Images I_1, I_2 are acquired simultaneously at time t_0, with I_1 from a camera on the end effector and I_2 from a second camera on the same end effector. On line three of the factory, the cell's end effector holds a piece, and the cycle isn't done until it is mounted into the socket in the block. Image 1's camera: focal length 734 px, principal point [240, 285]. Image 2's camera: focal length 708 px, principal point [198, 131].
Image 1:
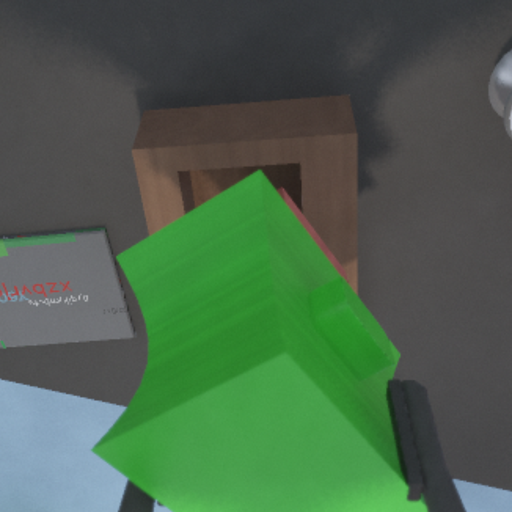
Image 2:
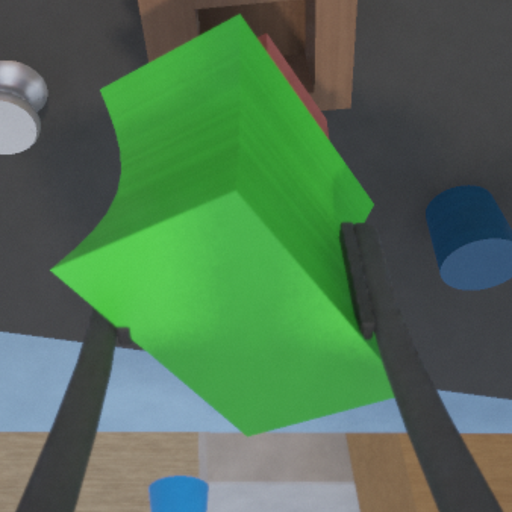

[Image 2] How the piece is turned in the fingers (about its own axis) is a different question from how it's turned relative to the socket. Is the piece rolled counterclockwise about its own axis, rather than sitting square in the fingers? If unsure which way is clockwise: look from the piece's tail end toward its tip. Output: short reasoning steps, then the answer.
Across its tip, its midline runs from [198, 122] to [294, 75]
Square in the fingers, that would run from [188, 99] to [301, 100]
So it's rolled about 31° counterclockwise
So: yes
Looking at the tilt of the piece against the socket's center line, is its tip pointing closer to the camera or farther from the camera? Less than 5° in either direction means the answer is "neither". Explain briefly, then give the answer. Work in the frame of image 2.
Tip at [245, 100]
50 mm back along its center line: [243, 268]
If it were straight, that would be at [265, 273]
The difference has a component of 7.4 px closer to the camera
At about 3.41 px/mm, that's 7.4 / 3.41 = 2.2 mm
Its tail end leans asin(2.2 / 50) = 3° that way, so its tip points farther from the camera
So: neither
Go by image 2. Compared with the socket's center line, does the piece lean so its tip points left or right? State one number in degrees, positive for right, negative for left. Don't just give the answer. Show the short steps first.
Tip at [245, 100]
50 mm back along its center line: [243, 268]
If it were straight, that would be at [265, 273]
The difference has a component of 21.2 px left
At about 5.54 px/mm, that's 21.2 / 5.54 = 3.8 mm
Its tail end leans asin(3.8 / 50) = 4° that way, so its tip points right
So: 4
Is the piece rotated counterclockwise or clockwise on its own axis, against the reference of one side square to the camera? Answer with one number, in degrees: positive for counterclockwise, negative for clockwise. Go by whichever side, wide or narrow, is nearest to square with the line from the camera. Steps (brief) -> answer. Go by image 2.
Across its tip, its midline runs from [198, 122] to [294, 75]
Square to the camera, that would run from [188, 99] to [301, 100]
So it's rolled about 32° counterclockwise
So: 32
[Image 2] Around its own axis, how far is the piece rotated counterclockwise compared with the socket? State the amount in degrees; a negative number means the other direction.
28
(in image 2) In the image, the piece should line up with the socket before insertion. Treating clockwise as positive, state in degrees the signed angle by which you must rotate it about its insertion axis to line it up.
+28°
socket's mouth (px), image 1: [244, 219]
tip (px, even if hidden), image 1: [261, 257]
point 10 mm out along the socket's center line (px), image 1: [243, 242]
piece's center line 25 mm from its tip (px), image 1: [271, 332]
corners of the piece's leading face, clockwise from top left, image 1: [180, 246], [280, 187], [340, 267], [245, 318]
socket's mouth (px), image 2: [257, 53]
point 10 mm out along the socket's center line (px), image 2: [261, 77]
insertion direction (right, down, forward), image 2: [-0.03, -0.66, 0.75]
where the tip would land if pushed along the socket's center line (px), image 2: [239, 56]
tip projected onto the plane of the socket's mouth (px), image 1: [262, 216]
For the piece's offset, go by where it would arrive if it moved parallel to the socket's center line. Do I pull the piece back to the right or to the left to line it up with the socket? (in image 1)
left
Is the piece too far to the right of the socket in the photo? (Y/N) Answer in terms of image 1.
Y
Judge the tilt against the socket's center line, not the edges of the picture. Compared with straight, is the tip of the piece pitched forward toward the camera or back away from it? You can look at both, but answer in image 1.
The tip is pitched forward toward the camera.
